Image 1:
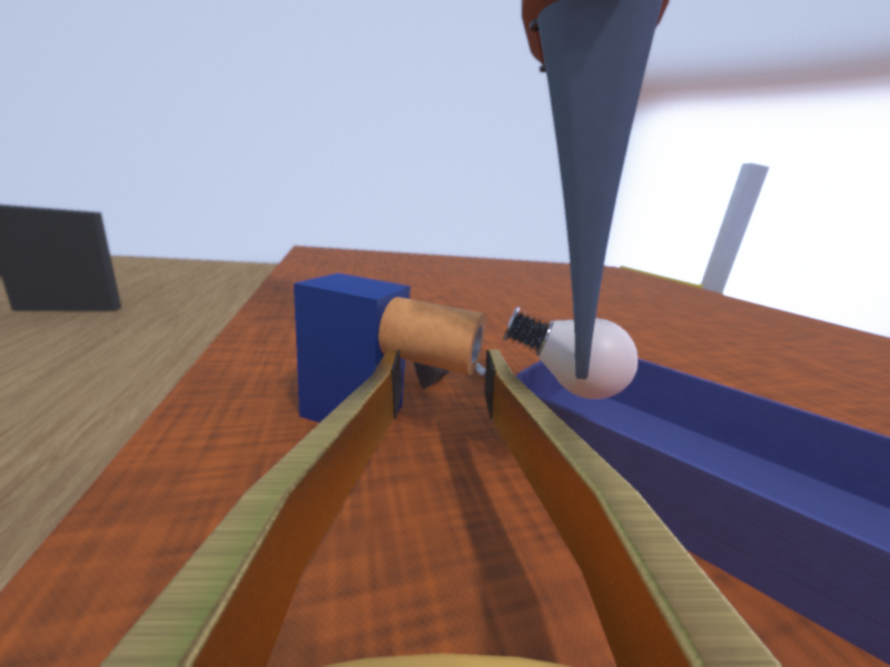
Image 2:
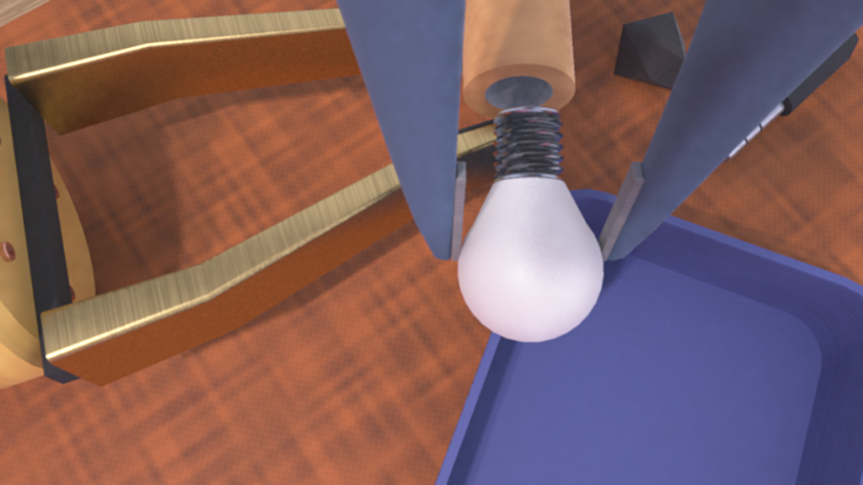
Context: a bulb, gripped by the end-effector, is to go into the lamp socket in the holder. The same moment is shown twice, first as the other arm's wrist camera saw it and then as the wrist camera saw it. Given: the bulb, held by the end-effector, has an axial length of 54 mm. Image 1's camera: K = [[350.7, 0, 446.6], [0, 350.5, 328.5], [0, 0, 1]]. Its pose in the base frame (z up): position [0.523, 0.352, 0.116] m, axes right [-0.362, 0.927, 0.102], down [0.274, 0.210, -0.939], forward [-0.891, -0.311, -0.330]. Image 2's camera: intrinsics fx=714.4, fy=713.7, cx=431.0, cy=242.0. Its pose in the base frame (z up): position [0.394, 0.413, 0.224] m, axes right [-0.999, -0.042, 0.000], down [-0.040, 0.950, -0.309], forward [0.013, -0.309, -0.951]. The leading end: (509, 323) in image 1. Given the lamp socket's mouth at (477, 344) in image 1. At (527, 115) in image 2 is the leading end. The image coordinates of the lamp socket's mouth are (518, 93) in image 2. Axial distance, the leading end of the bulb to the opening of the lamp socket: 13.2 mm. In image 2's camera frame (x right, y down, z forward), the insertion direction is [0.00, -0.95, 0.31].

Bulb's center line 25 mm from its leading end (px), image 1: (563, 346)
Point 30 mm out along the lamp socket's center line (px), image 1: (542, 358)
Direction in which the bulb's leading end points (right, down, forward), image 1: [-0.90, -0.40, 0.20]
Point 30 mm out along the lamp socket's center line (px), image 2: (523, 199)
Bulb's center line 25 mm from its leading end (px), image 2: (529, 217)
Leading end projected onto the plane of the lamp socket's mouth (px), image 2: (525, 67)
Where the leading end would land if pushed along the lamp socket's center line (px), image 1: (480, 318)

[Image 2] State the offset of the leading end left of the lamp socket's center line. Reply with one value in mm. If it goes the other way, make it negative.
-2.0

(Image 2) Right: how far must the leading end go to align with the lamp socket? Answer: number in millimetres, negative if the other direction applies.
-2.0

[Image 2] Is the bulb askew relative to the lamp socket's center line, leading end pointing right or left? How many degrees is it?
2° right

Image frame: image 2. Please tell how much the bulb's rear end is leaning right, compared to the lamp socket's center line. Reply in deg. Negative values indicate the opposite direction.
-2

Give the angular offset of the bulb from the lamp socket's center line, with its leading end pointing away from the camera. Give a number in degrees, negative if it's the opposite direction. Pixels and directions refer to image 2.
-12

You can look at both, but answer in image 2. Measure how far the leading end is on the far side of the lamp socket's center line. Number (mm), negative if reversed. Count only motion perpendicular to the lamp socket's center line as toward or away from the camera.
-12.8
